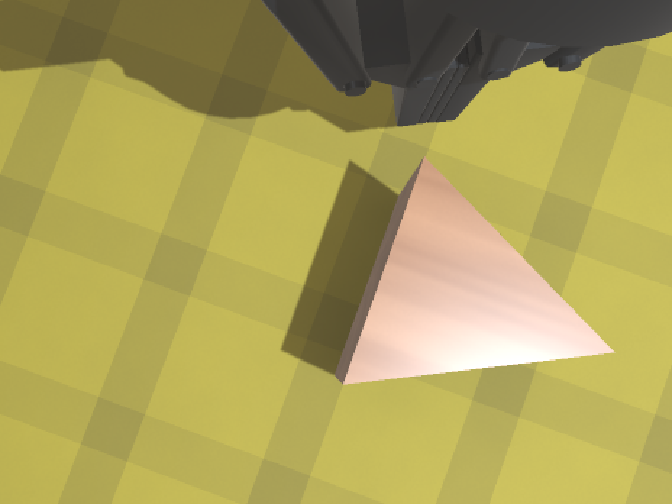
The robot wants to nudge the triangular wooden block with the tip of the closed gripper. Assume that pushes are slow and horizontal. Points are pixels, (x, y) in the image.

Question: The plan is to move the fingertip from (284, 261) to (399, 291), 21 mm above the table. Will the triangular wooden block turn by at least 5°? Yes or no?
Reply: No
